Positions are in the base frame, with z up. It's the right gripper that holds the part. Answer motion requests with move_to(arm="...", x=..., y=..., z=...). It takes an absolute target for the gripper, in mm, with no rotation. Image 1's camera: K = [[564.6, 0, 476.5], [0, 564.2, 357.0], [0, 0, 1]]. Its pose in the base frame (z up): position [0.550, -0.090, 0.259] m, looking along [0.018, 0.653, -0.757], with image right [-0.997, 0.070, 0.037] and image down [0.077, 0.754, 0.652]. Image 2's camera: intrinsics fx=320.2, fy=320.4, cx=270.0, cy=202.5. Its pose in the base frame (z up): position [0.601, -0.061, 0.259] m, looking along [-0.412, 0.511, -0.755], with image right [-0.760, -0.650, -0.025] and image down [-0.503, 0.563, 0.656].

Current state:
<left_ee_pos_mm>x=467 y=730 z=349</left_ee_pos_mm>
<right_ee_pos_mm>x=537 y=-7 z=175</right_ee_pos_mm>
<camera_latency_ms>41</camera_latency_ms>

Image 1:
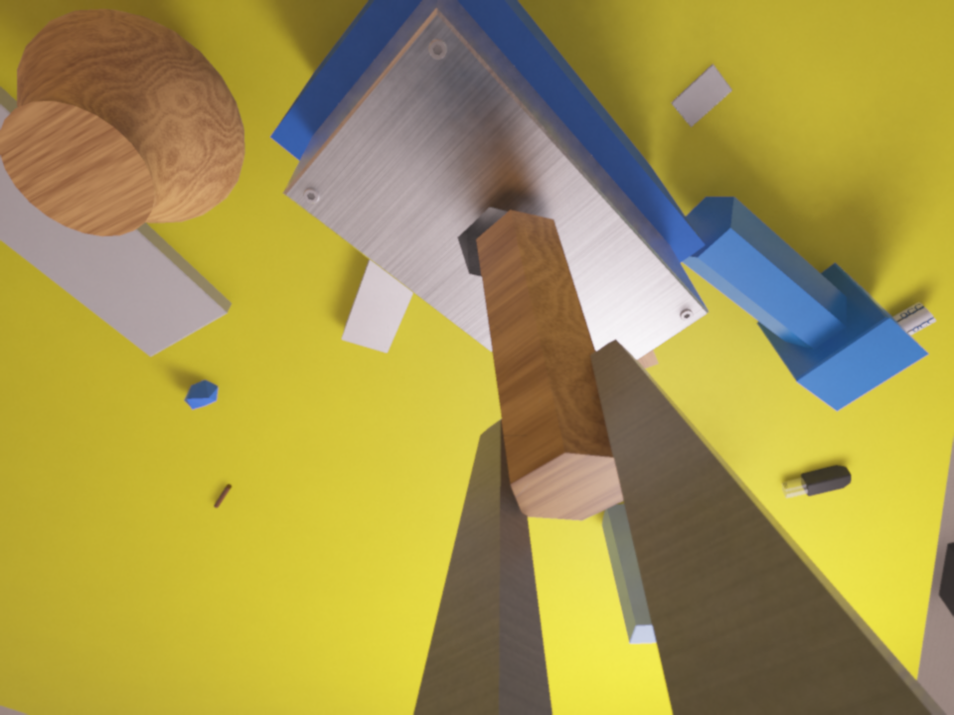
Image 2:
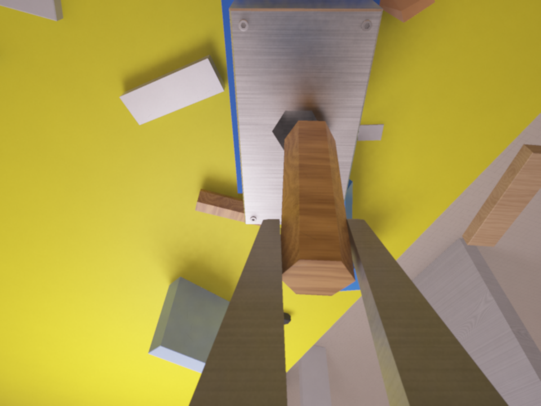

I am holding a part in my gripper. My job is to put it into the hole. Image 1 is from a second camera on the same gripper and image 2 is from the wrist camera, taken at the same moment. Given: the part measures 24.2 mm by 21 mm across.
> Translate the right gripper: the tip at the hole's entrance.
move_to(arm="right", x=542, y=-4, z=168)

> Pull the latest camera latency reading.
41 ms
